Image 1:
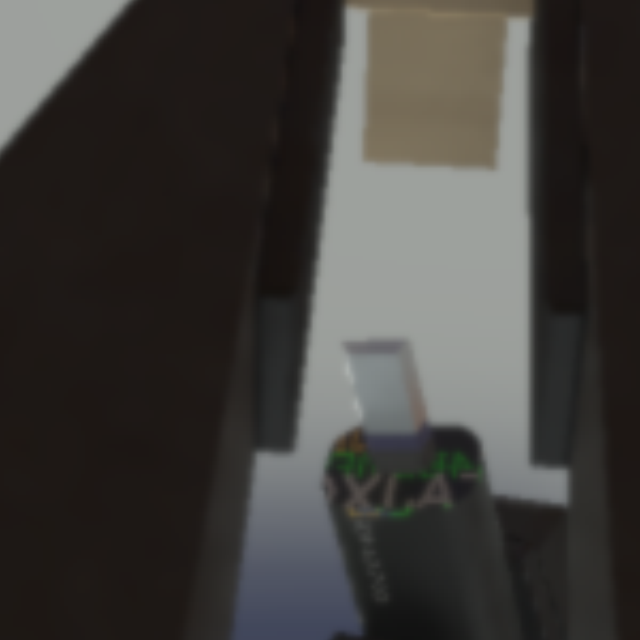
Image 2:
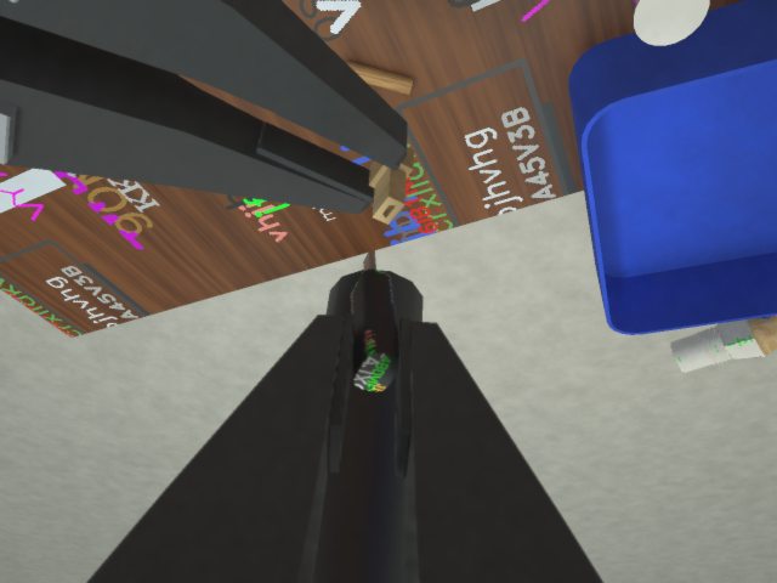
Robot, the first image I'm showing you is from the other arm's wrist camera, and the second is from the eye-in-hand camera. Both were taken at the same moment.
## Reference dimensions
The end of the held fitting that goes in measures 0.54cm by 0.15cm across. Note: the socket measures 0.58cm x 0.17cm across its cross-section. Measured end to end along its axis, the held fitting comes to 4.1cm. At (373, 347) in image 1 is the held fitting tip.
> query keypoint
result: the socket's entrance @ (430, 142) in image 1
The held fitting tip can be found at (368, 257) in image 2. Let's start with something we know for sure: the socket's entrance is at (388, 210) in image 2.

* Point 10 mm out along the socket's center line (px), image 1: (424, 248)
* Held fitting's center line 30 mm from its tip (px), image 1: (437, 611)
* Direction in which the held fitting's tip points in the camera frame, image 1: [-0.15, -0.84, -0.51]
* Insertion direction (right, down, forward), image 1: [0.06, -0.86, -0.51]
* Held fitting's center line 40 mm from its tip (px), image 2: (377, 369)
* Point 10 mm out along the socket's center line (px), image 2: (386, 236)
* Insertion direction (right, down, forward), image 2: [0.04, -0.79, 0.61]
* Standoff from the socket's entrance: 16.8 mm
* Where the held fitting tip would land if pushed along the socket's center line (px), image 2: (372, 213)
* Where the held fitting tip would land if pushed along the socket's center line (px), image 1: (381, 170)

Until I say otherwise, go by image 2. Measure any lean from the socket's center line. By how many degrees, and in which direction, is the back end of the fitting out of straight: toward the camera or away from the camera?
10°, toward the camera

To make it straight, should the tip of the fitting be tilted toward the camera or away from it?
The tip should be tilted 10° toward the camera.

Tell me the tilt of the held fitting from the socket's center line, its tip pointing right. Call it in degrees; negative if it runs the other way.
-6

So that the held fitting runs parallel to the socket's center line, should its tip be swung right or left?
Right

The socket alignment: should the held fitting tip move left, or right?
Right

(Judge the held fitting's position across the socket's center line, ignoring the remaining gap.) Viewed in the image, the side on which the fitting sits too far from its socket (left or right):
Left

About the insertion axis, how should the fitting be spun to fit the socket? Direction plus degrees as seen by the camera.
CW 6°

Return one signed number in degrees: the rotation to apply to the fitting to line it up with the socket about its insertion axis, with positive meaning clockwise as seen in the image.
6

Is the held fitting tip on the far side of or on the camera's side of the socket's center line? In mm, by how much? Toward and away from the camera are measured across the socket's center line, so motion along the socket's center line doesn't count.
Far side, 1.6 mm

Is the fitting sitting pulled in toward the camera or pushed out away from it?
Pushed out away from the camera, 1.6 mm.
